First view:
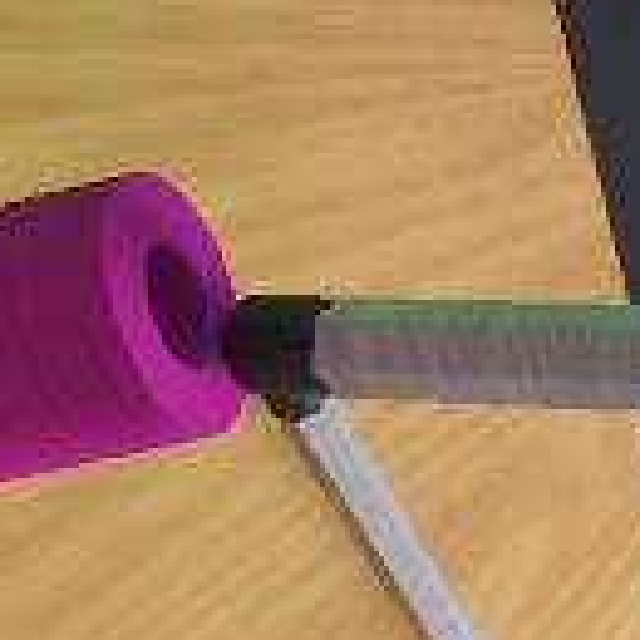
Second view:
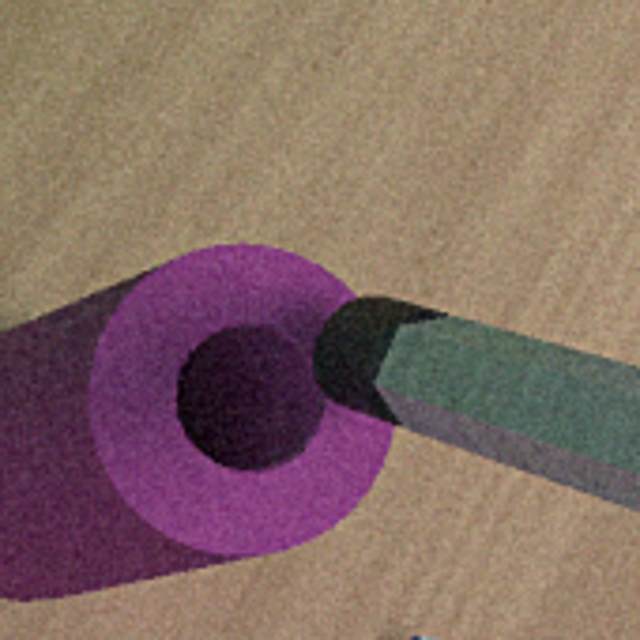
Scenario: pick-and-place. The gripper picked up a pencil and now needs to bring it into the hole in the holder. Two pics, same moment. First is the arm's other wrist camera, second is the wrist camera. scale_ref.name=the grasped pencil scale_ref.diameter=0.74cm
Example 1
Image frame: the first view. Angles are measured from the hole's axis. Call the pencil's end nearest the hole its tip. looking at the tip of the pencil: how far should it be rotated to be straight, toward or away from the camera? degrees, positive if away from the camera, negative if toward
-14°
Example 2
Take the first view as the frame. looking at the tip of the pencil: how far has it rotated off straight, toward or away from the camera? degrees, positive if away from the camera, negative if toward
+14°
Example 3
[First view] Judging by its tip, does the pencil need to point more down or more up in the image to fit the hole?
down
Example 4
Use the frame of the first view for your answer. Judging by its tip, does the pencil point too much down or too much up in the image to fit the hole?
up
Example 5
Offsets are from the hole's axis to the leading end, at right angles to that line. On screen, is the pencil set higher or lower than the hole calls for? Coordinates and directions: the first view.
lower
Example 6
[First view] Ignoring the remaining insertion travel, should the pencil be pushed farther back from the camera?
No.
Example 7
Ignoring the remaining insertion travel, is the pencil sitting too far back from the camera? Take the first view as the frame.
Yes.
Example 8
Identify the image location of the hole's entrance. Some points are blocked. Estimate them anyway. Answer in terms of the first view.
[180, 305]
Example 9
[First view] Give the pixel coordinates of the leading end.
[243, 343]
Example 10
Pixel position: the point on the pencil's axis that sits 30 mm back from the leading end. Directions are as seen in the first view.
[601, 357]
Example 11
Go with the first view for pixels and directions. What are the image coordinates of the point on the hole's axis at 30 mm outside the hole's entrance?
[578, 215]
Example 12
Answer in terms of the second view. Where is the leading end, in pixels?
[360, 349]
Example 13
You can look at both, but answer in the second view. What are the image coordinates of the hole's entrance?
[251, 397]
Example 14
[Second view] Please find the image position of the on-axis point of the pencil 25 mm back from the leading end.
[584, 420]
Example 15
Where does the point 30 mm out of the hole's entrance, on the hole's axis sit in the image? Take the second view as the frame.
[517, 312]
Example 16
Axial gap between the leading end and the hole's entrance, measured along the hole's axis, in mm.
1.0 mm
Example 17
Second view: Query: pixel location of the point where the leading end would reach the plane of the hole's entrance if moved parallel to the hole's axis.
[352, 352]
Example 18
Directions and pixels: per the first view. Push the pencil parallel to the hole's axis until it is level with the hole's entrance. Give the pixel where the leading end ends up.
[231, 346]
